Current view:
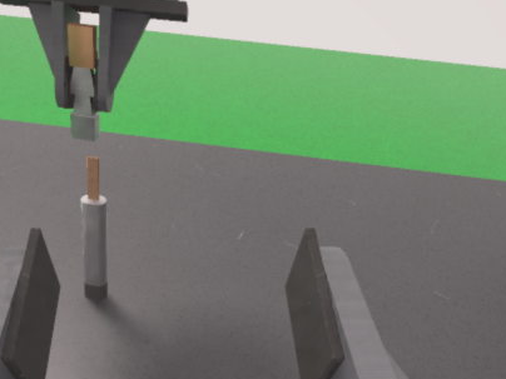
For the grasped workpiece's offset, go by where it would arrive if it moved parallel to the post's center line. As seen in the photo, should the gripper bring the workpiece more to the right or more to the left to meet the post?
It should bring it more to the right.
